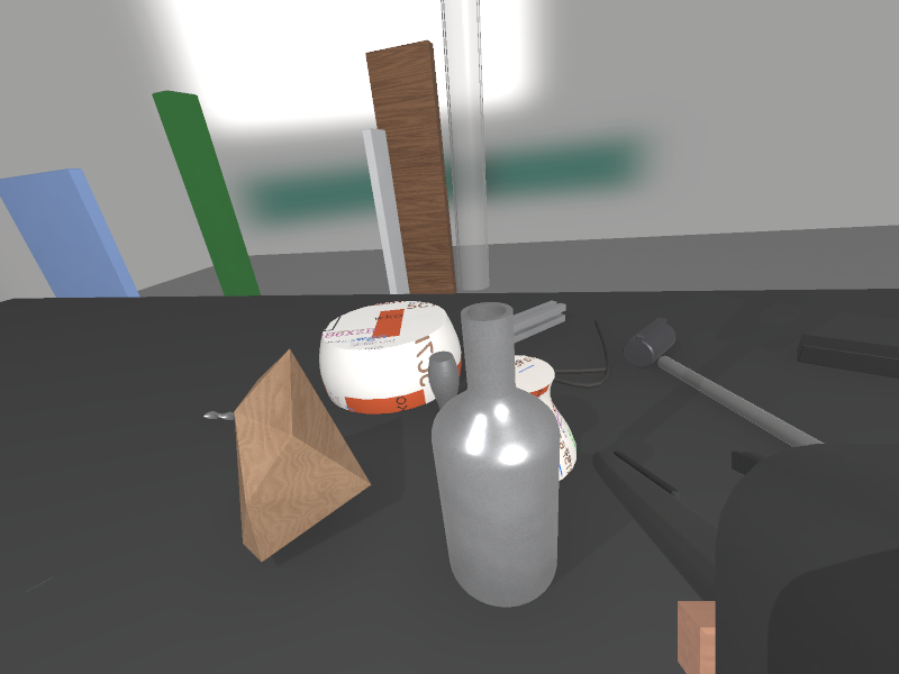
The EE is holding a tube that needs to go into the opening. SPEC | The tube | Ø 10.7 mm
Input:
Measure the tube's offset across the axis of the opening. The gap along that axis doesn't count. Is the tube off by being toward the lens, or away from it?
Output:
Away from the lens, 4.4 mm.

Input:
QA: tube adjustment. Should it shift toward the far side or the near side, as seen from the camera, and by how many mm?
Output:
Near side, 4.4 mm

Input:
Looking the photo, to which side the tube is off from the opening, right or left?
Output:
Left

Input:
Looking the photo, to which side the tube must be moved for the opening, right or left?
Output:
Right

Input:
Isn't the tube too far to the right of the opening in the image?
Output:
No

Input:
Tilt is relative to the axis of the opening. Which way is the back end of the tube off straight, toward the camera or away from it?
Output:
Away from the camera, by 2°.
